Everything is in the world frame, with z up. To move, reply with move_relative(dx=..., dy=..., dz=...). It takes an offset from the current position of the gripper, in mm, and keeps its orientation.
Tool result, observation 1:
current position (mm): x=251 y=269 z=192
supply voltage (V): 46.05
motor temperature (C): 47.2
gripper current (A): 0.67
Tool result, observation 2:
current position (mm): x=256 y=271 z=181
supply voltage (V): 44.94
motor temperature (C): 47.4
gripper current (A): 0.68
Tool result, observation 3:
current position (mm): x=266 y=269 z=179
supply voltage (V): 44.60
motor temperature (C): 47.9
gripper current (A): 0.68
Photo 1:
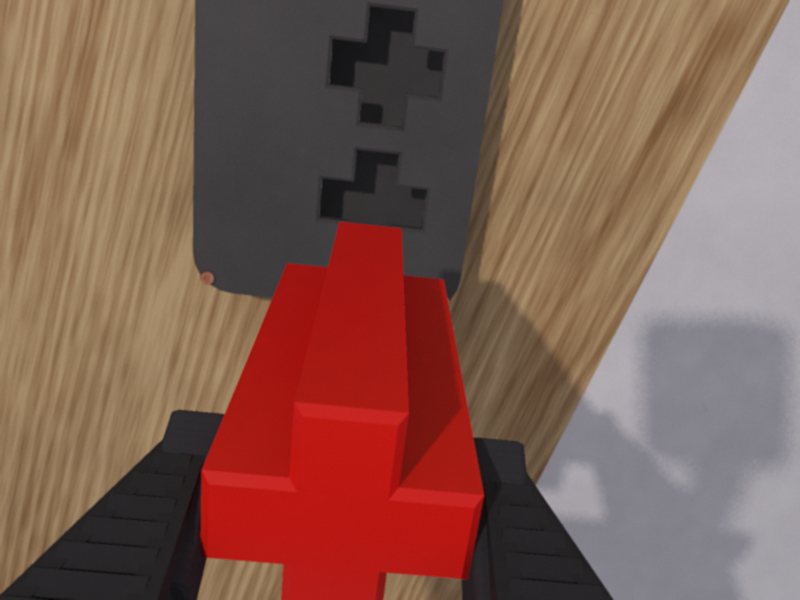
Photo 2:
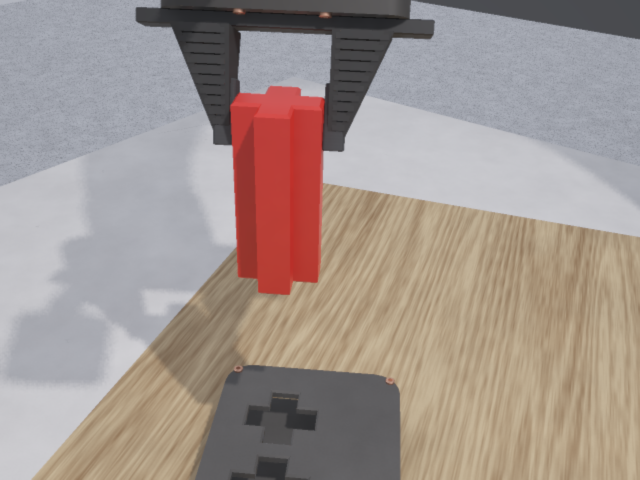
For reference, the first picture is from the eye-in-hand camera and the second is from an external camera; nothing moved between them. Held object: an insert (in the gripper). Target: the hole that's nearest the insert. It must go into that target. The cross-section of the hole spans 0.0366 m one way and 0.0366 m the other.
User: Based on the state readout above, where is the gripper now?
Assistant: x=266 y=269 z=179
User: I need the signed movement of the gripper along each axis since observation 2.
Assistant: x=10 y=-2 z=-2
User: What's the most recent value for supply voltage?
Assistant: 44.60 V
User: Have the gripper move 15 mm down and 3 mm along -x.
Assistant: move_relative(dx=-3, dy=0, dz=-15)
